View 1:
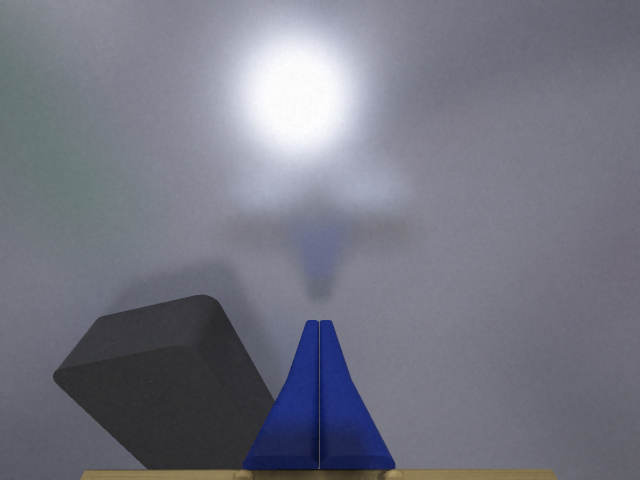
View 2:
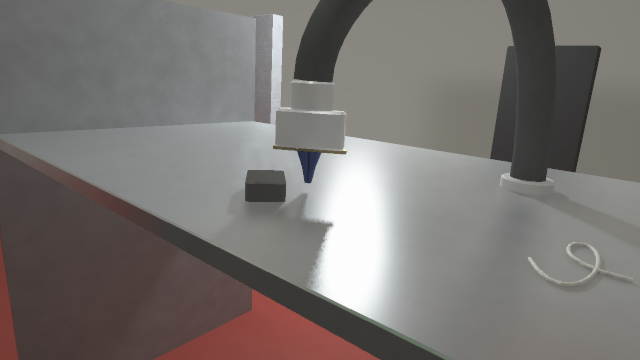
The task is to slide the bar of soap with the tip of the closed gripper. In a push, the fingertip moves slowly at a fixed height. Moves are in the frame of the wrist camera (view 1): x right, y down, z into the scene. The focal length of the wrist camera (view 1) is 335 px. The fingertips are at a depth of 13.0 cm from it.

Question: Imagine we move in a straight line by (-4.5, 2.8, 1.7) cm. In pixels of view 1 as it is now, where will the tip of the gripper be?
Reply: (216, 385)

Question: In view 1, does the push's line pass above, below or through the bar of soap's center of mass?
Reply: Through it

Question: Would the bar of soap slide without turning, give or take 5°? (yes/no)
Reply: yes

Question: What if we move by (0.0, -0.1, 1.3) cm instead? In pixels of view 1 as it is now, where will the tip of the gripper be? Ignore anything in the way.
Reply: (319, 321)

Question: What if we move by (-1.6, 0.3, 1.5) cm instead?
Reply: (281, 329)

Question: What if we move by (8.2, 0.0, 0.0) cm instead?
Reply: (529, 332)
